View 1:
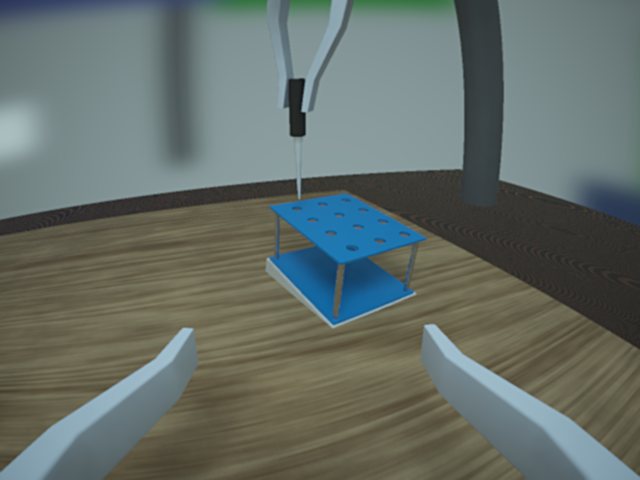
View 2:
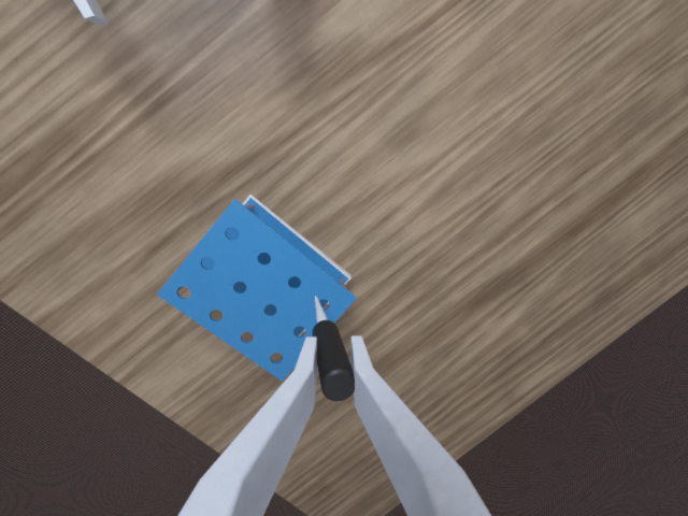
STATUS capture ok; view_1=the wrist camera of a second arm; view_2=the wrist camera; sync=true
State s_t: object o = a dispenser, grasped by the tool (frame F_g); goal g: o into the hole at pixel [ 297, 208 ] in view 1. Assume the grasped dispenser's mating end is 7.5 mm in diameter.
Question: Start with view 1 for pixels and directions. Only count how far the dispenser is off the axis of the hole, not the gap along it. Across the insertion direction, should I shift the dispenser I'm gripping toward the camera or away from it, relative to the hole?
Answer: I should shift it away from the camera.

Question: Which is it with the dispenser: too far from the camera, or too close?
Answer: Too close to the camera, 13 mm.

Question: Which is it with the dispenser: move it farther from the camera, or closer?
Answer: Move it farther from the camera, 13 mm.

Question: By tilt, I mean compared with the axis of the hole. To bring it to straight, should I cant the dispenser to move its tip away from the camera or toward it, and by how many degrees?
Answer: Tip away from the camera, 2°

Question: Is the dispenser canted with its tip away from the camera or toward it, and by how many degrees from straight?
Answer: Tip toward the camera, 2°

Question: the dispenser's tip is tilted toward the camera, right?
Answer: yes

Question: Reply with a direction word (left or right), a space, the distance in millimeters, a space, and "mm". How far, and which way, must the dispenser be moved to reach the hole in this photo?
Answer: left 1 mm

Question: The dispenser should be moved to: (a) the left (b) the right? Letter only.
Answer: a

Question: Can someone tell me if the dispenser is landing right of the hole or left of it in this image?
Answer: It's landing right of it.

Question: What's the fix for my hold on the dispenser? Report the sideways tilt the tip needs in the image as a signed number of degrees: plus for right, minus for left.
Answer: -4°

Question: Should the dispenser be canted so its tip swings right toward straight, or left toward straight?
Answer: Left

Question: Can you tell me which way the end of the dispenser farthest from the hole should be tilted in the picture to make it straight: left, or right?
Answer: Right
